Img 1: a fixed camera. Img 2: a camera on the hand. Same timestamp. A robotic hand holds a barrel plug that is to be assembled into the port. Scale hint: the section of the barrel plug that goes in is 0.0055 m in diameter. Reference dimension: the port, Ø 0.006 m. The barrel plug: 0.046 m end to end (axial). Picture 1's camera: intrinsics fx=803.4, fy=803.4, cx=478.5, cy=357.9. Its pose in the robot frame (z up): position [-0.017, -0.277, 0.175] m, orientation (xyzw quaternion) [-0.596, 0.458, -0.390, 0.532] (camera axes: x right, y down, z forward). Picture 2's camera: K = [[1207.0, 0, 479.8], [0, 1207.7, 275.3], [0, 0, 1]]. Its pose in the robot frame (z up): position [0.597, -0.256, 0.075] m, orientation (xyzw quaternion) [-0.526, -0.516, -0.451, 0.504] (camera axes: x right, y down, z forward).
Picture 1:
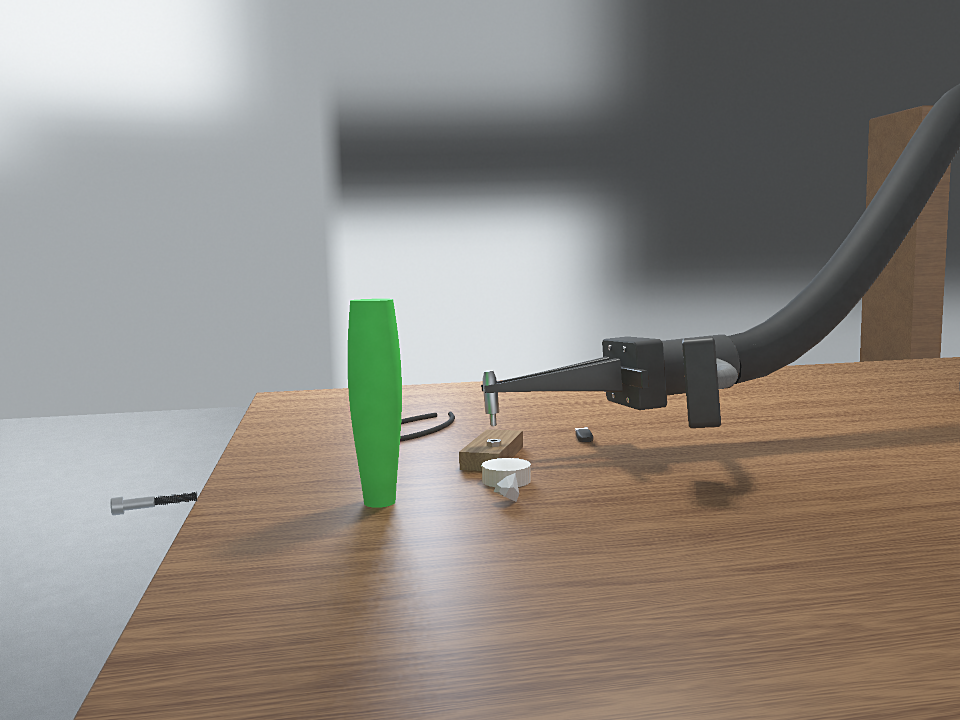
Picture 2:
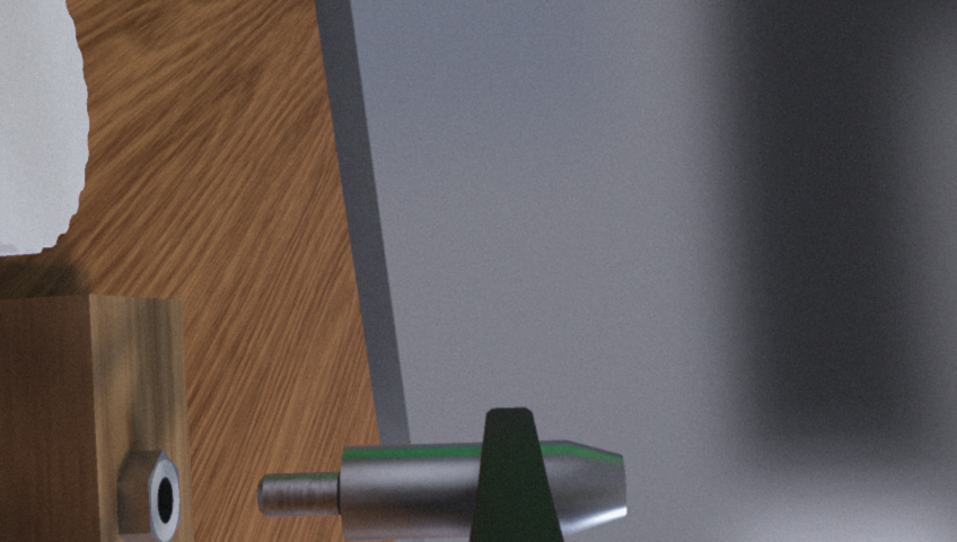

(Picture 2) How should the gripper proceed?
Swing the barrel plug's tail end 5 degrees towards the camera, pivoting on its tip. Then push it straight in.
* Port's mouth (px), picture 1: [493, 440]
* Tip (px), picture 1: [493, 425]
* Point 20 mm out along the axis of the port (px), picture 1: [493, 417]
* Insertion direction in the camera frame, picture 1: [0.02, 0.99, 0.13]
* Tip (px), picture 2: [260, 495]
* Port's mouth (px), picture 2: [165, 500]
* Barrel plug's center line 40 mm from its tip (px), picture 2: [573, 486]
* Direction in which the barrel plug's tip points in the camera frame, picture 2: [-1.00, 0.03, 0.01]
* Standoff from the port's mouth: 12.5 mm
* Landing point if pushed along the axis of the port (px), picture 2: [165, 500]
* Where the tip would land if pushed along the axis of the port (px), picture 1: [493, 440]
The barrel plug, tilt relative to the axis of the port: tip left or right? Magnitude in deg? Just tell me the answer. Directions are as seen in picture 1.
Right, 4 degrees
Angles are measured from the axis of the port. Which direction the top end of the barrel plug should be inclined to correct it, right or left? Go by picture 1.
It should be inclined to the right.
